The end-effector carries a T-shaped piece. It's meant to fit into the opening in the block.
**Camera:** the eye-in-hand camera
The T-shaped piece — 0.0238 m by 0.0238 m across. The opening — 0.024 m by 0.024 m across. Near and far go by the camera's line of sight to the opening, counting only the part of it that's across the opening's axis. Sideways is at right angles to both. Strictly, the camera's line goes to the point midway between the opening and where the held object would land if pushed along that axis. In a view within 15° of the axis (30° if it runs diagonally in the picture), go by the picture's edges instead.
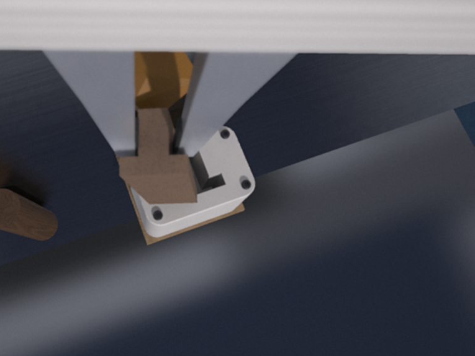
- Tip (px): [172, 179]
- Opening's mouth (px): [195, 170]
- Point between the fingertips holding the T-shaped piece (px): [155, 150]
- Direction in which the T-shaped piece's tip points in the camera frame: [0.11, 0.21, 0.97]
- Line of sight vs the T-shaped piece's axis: 12°
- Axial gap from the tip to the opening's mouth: 6.0 mm
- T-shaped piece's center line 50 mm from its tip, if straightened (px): [181, 149]
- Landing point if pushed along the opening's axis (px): [171, 182]
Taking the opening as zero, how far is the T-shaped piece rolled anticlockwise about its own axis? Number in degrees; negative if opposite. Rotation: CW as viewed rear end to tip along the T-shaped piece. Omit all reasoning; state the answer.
-19
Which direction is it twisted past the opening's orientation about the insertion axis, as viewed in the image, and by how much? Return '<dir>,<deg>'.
clockwise,19
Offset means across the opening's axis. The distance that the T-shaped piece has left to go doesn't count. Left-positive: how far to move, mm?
-9.3 mm
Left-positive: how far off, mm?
9.3 mm
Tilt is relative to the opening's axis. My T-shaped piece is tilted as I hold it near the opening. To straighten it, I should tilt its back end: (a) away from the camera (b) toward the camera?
a
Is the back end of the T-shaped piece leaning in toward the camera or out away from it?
toward
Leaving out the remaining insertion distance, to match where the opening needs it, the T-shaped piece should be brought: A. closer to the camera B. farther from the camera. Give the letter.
B
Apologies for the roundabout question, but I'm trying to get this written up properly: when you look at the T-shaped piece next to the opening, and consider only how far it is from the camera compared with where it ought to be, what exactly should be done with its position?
Move it farther from the camera
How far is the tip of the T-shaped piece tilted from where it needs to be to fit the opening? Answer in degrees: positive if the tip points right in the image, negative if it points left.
+7°
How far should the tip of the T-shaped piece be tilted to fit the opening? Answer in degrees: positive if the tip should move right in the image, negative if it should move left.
-7°
